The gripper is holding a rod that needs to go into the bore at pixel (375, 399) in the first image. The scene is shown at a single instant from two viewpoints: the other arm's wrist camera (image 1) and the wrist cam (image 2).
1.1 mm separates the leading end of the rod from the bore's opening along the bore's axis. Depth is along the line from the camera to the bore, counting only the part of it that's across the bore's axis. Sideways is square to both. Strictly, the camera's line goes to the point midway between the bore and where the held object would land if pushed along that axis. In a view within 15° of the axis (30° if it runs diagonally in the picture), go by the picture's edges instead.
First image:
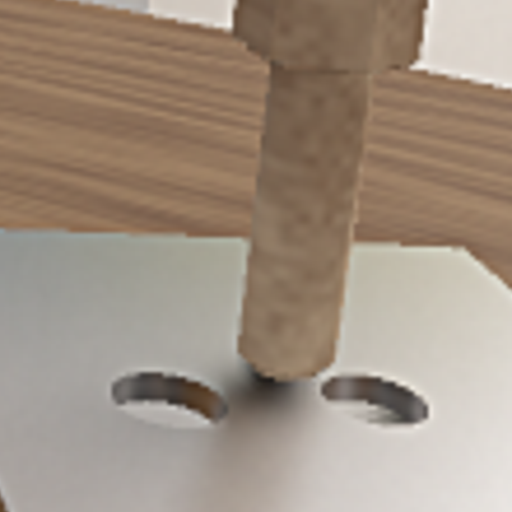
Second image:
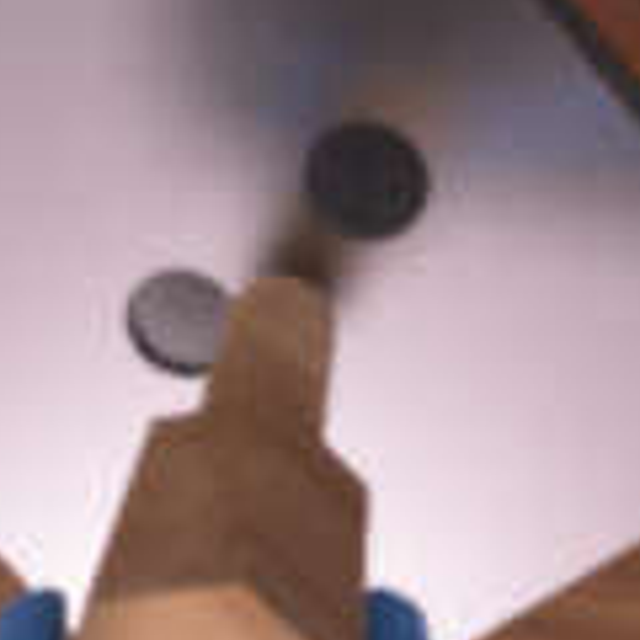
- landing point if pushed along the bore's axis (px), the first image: [282, 375]
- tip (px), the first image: [284, 364]
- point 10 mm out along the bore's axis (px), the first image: [398, 304]
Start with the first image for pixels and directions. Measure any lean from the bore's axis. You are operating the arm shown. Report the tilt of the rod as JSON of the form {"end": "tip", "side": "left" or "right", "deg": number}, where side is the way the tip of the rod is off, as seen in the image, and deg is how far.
{"end": "tip", "side": "right", "deg": 5}
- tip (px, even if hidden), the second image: [282, 322]
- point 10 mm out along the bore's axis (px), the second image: [155, 373]
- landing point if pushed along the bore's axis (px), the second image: [284, 316]
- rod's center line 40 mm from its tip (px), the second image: [226, 583]
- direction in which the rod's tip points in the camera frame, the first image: [-0.10, 0.91, 0.40]
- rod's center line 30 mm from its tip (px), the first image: [323, 60]
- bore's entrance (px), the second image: [183, 324]
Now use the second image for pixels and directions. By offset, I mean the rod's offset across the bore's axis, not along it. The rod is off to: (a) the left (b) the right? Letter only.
b
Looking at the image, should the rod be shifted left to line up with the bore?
Yes
